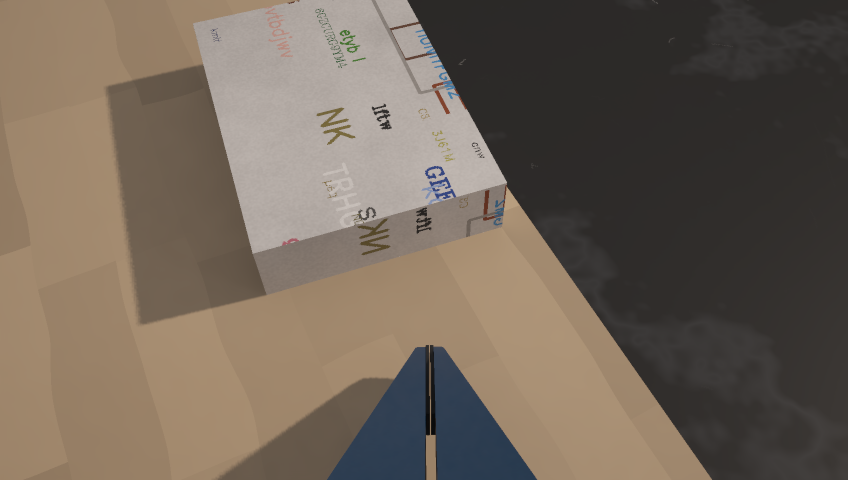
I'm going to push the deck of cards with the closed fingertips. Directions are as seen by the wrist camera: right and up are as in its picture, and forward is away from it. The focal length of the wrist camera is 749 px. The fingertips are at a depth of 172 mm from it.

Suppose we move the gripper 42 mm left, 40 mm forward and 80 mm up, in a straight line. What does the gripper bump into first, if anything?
The deck of cards
